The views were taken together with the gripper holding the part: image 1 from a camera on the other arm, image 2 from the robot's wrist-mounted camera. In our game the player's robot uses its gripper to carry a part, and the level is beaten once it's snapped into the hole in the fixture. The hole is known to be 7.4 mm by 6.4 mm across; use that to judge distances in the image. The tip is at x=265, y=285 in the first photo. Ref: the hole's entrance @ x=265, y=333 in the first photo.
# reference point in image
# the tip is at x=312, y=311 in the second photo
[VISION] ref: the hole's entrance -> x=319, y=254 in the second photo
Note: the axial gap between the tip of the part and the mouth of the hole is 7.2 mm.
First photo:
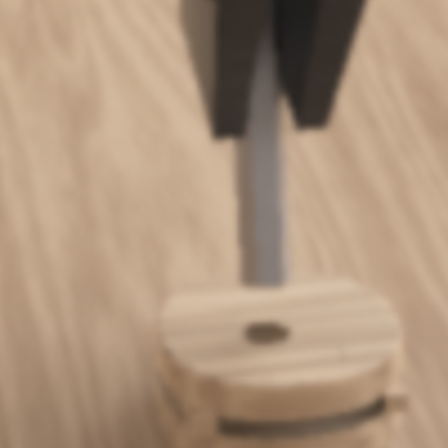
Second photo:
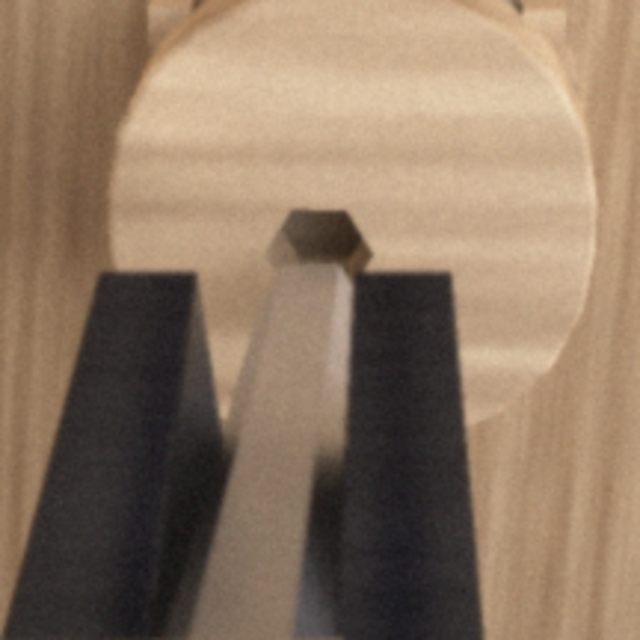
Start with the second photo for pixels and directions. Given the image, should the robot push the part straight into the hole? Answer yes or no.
No. Swing the part's tail end 15° away from the viewer, pivoting on its tip. Then push it straight in.
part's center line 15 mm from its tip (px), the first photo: x=261, y=174
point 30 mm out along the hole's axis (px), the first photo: x=264, y=127
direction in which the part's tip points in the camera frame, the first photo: [0.06, 0.97, 0.23]
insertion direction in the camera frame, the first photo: [0.04, 0.88, 0.47]
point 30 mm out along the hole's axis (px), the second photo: x=275, y=558
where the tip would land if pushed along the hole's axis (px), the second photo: x=320, y=253
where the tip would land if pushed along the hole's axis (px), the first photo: x=266, y=333
